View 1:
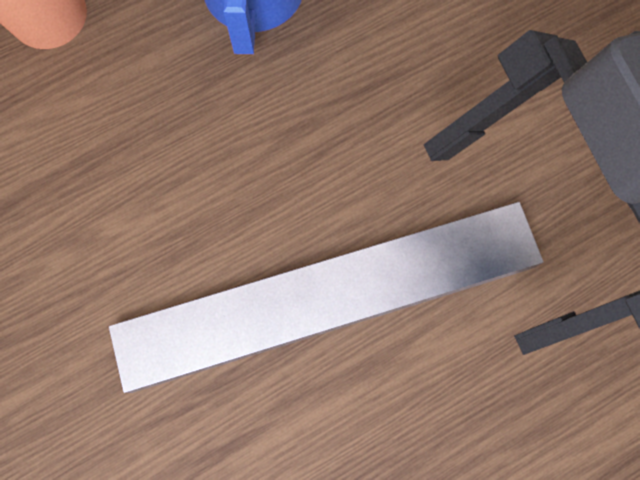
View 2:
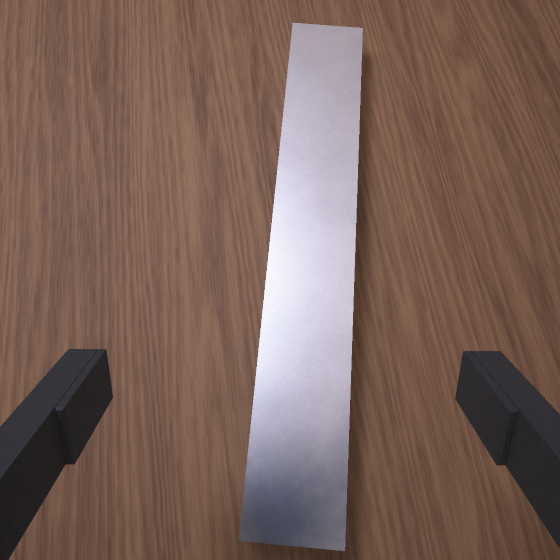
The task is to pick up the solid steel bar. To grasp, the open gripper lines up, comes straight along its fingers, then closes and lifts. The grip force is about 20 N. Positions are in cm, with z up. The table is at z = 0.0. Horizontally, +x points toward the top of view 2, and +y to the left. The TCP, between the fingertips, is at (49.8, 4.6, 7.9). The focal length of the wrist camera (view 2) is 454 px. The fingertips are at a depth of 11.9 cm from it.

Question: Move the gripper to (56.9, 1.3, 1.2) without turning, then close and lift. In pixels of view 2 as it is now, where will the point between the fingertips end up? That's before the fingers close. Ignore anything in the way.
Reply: (353, 238)

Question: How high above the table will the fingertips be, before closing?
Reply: 1.2 cm

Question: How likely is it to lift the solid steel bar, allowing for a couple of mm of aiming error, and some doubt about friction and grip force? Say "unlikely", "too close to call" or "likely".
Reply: likely

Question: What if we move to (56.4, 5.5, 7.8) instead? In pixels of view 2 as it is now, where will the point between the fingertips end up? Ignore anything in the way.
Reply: (255, 161)

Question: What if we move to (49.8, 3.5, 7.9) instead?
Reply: (327, 374)

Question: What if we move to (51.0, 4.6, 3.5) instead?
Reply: (283, 357)

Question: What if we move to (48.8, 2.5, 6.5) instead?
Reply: (359, 416)

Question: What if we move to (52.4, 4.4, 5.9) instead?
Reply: (290, 302)

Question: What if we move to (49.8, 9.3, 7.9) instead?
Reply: (105, 373)

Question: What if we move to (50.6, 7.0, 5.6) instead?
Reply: (207, 357)

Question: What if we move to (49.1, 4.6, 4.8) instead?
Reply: (282, 410)
